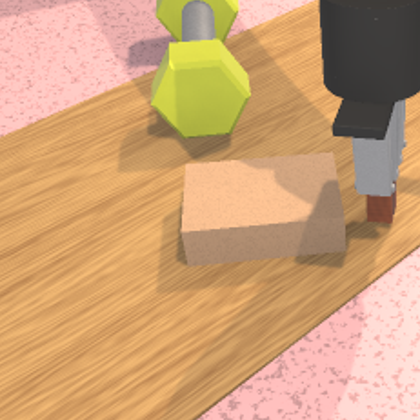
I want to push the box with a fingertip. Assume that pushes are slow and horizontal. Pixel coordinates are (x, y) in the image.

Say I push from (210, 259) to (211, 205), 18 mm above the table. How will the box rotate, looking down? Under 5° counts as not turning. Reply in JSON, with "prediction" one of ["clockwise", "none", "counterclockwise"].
{"prediction": "clockwise"}
